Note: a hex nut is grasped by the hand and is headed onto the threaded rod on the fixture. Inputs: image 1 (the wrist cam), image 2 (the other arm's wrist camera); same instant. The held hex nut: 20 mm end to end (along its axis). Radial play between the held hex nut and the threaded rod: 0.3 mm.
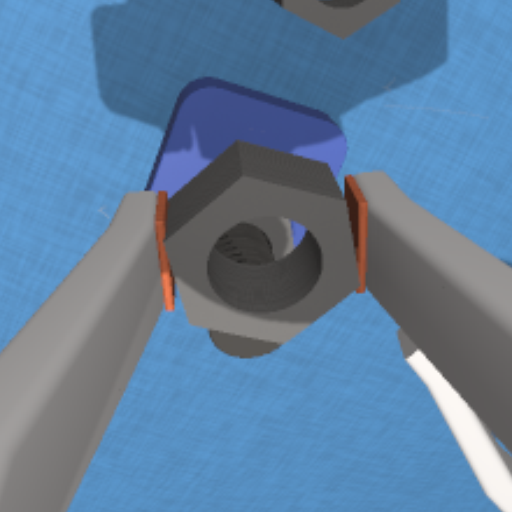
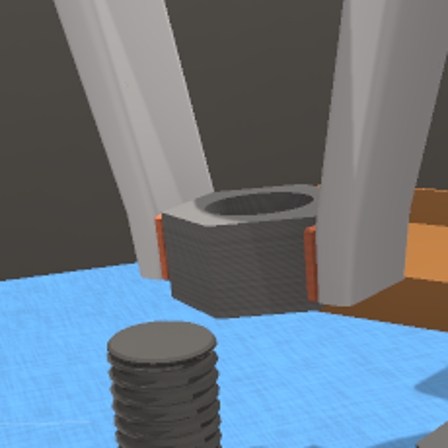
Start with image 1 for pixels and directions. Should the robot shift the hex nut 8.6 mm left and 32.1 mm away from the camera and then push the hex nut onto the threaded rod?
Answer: No. Swing the hex nut's back end 4.2° right, pivoting on its leading end. Then make that move, and guide it straight on.
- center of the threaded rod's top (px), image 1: (252, 327)
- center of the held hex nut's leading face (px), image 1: (257, 222)
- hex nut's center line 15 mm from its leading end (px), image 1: (262, 254)
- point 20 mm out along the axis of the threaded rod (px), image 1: (264, 375)
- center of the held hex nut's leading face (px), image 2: (266, 290)
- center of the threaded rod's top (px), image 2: (161, 338)
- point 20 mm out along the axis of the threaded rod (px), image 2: (153, 247)
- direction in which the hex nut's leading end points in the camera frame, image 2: [0.09, 0.91, 0.41]
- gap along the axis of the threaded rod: 1.7 mm
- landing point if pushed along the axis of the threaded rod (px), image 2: (266, 297)
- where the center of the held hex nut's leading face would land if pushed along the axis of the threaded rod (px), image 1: (256, 218)

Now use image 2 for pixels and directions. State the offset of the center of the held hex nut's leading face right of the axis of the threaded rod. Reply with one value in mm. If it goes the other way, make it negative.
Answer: 23.9

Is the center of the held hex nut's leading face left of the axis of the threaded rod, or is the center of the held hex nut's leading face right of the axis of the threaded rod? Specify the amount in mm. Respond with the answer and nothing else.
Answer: 23.9 mm right
